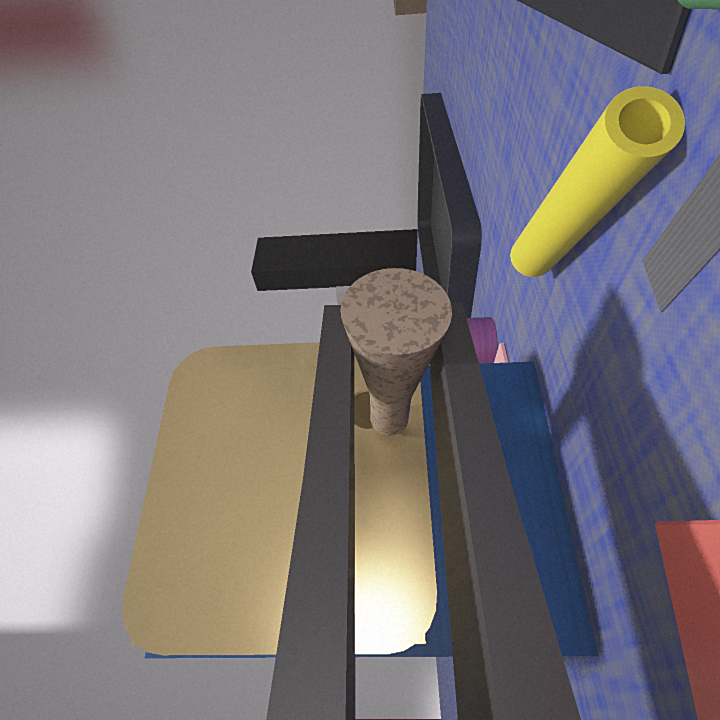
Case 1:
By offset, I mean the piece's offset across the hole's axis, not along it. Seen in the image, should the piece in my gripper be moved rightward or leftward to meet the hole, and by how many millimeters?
Leftward, 6 mm
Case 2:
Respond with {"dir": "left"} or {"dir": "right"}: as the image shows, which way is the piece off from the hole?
{"dir": "right"}
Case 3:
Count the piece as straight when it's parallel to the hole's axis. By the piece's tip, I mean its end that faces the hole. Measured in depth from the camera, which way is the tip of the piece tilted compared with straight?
Toward the camera
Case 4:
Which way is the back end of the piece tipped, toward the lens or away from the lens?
Away from the lens
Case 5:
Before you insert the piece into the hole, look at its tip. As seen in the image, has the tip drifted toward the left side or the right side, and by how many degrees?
The left side, 2.5 degrees
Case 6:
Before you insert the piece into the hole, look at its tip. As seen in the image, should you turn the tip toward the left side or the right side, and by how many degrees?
The right side, 2.5 degrees
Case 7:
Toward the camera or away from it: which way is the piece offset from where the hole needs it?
Toward
